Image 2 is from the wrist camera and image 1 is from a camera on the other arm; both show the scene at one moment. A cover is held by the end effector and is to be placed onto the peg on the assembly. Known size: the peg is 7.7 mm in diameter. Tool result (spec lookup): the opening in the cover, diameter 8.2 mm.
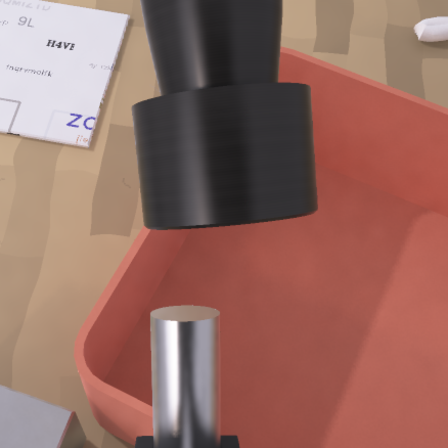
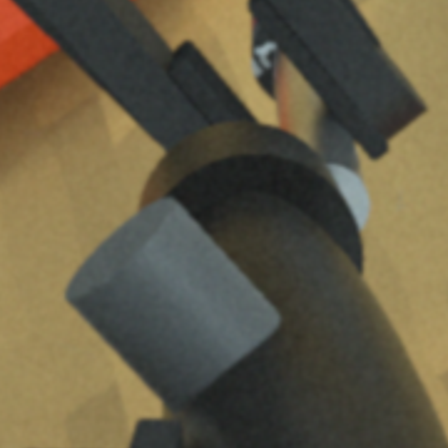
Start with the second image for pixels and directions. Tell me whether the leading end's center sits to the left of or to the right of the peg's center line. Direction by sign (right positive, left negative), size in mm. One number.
-7.3
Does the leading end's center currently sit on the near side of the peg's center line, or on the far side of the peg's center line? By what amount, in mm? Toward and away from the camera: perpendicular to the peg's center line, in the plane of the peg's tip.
2.5 mm to the near side
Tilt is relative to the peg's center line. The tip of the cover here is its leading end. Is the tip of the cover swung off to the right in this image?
No.
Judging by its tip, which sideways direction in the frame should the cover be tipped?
Right
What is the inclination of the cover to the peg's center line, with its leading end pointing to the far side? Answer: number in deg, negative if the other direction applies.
1
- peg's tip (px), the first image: (185, 313)
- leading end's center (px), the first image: (230, 219)
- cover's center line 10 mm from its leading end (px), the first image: (221, 113)
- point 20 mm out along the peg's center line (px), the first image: (182, 124)
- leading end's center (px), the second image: (240, 221)
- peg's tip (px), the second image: (325, 206)
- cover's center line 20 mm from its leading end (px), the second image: (262, 302)
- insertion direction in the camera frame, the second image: [-0.03, -0.18, 0.98]
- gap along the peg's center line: 10.6 mm
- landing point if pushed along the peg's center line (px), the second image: (241, 184)
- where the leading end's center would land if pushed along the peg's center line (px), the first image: (230, 326)
